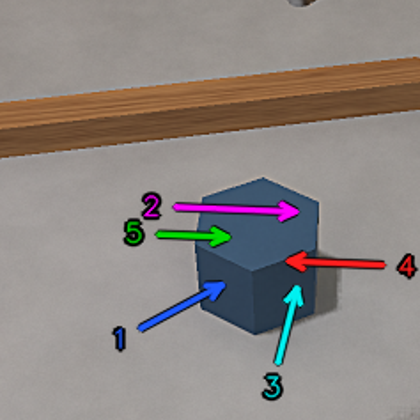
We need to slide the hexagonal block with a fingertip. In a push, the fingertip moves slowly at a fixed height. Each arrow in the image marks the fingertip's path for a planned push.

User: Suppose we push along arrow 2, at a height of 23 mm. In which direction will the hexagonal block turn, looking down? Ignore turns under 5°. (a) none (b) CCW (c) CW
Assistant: c
